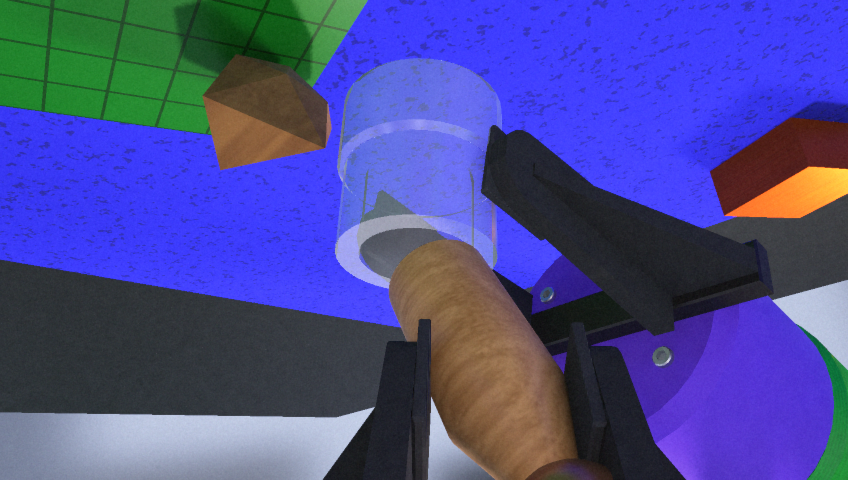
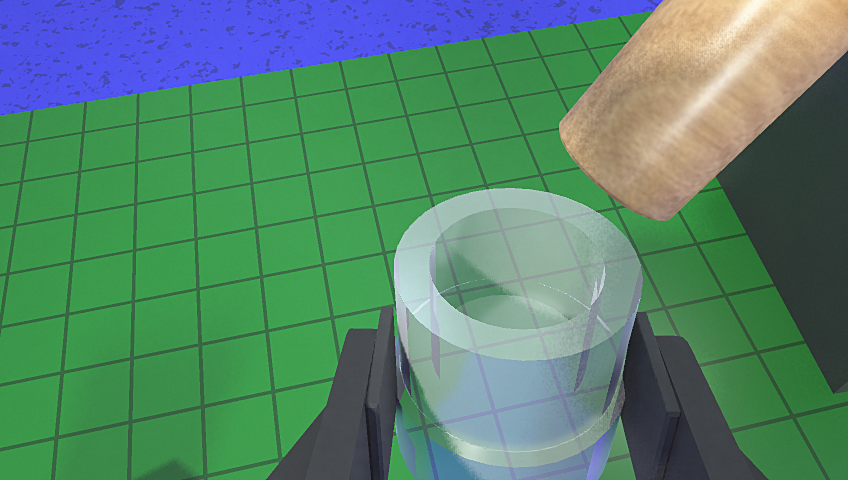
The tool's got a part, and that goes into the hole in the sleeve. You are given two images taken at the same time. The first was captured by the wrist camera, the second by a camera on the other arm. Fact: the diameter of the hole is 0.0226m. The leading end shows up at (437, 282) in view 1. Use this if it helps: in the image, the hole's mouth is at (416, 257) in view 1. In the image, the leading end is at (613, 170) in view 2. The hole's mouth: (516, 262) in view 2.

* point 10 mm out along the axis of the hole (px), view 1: (414, 303)
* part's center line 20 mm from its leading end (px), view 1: (478, 355)
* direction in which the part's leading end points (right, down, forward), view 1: [-0.29, -0.50, 0.82]
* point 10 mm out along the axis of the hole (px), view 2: (521, 202)
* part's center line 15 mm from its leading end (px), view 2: (704, 74)
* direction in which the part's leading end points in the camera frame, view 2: [-0.54, 0.67, 0.51]
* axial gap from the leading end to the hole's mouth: 11.2 mm
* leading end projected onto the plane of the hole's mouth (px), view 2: (600, 238)
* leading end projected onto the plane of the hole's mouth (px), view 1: (439, 227)
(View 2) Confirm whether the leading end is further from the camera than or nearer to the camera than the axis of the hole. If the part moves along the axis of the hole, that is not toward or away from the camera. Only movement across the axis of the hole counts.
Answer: further
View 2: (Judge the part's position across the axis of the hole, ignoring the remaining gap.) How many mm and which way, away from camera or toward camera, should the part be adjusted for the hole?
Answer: 7.1 mm toward the camera.
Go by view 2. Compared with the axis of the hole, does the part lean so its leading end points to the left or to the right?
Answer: left
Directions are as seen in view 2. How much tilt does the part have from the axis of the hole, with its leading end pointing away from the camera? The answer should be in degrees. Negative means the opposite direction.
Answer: -13
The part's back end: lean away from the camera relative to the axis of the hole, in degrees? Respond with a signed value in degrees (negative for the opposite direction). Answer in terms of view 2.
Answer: 13
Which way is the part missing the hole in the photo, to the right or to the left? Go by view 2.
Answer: It's missing it to the right.
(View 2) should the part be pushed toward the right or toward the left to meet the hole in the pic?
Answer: toward the left
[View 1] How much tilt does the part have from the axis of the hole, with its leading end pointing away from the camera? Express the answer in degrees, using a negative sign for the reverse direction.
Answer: 30
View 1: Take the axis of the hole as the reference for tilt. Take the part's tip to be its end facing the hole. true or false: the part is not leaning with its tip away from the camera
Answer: false
